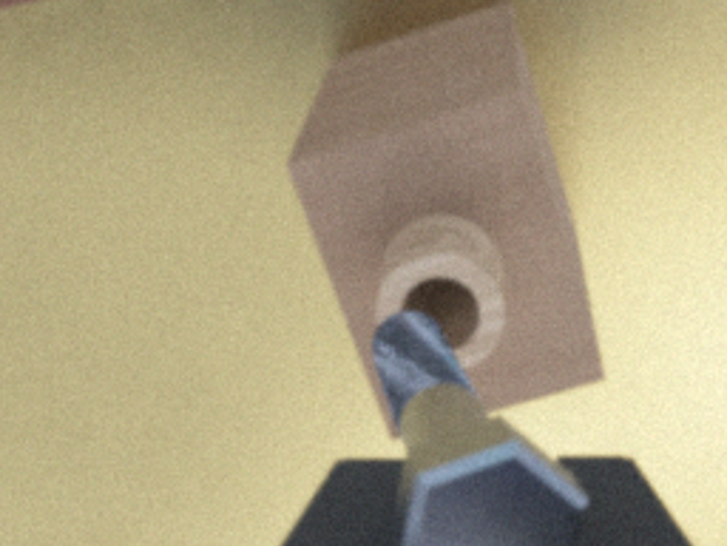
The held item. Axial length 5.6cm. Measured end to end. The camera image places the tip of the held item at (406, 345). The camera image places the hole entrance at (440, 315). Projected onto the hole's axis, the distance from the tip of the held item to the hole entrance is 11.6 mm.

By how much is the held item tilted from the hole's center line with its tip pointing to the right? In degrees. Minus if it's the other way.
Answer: -8
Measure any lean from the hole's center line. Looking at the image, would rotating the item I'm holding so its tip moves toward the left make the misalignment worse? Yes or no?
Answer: Yes
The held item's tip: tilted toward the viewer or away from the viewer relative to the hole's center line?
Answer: Away
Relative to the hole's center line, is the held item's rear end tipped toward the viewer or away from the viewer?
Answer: Toward
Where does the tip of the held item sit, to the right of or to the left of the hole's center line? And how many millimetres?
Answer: 3.4 mm left
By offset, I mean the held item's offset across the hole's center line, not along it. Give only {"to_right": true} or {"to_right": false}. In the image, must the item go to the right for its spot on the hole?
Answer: {"to_right": true}
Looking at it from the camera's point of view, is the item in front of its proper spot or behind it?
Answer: front
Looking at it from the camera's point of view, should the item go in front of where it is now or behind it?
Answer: behind
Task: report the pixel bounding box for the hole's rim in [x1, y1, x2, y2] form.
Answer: [400, 277, 480, 352]
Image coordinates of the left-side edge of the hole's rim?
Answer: (400, 311)
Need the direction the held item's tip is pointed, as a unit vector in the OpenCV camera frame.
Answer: [-0.15, -0.34, 0.93]
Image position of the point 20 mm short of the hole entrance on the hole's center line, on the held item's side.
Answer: (435, 387)
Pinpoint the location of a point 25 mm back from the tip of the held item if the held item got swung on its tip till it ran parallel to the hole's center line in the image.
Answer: (394, 451)
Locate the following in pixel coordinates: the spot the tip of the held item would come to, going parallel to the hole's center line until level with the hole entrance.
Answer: (411, 306)
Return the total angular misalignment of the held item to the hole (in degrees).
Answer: 12
